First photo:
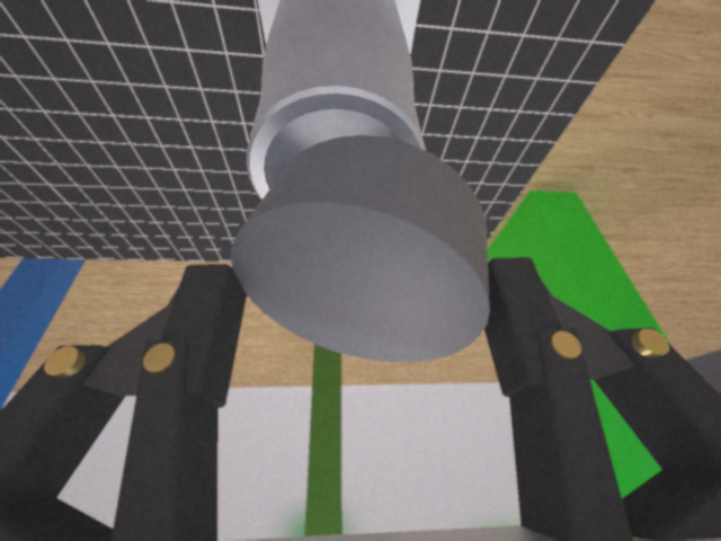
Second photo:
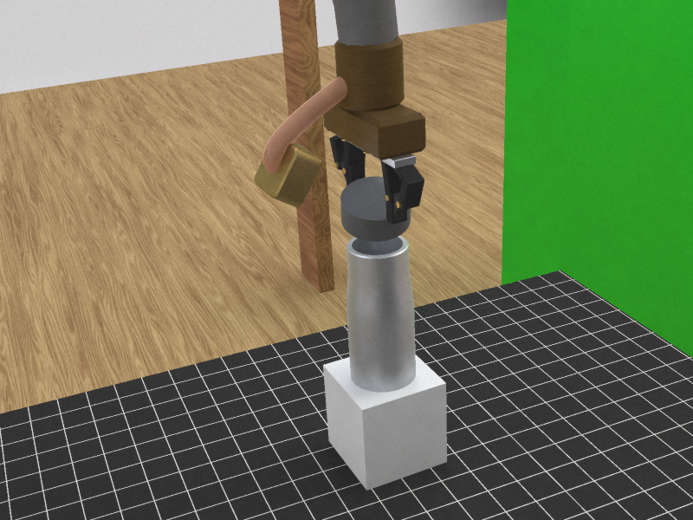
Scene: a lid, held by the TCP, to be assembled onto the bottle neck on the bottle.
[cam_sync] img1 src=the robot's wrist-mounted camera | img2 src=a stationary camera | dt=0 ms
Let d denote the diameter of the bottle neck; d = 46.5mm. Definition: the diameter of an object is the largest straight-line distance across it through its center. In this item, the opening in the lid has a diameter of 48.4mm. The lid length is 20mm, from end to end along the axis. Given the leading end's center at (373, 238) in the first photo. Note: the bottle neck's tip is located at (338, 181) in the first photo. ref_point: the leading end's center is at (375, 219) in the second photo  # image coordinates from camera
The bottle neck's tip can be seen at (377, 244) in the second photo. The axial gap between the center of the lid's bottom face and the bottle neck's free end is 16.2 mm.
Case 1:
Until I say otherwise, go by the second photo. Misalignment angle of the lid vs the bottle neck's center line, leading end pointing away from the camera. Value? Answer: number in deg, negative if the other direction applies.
17
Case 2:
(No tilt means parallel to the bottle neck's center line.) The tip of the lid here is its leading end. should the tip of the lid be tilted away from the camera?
no
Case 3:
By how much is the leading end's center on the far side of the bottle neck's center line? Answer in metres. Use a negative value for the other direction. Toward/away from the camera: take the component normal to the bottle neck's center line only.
0.009
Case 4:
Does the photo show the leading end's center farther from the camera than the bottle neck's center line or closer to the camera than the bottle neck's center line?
farther
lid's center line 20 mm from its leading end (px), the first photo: (352, 305)
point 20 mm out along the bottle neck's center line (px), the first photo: (338, 240)
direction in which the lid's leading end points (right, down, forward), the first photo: [0.23, -0.75, 0.61]
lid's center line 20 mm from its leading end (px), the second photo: (375, 198)
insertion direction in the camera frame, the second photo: [0.06, 0.90, 0.43]
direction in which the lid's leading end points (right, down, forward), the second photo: [0.02, 0.74, 0.67]
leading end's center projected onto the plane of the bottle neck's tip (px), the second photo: (376, 239)
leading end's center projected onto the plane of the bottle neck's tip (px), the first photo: (369, 192)
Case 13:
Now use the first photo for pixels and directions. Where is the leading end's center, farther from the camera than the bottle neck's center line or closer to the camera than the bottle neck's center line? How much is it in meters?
farther, 0.004 m
